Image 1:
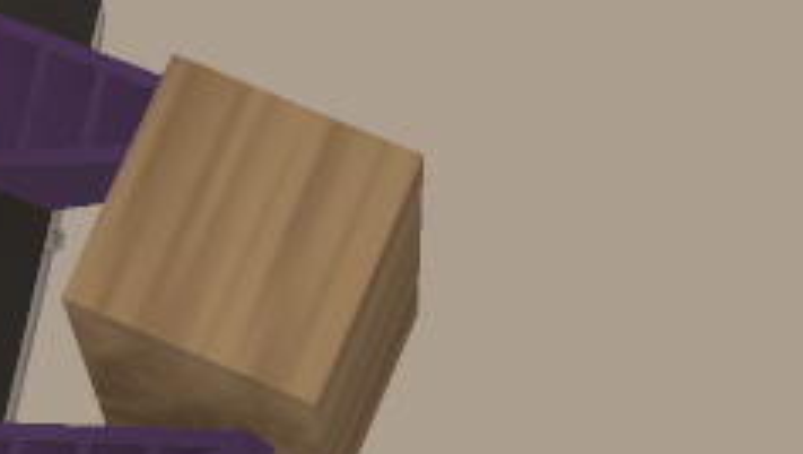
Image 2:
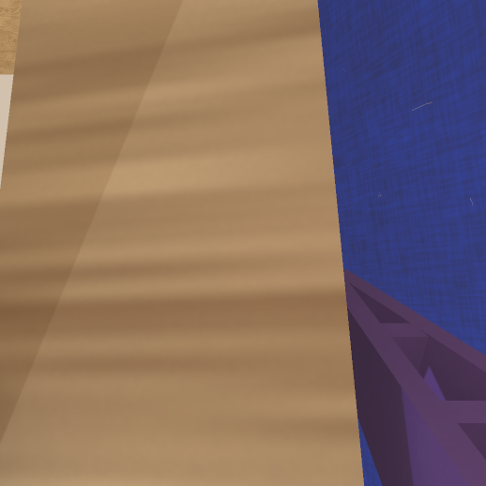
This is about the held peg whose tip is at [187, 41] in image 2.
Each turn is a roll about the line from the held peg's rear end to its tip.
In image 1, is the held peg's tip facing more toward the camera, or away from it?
toward
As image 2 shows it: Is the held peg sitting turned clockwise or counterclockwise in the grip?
counterclockwise
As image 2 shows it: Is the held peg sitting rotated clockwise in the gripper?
no
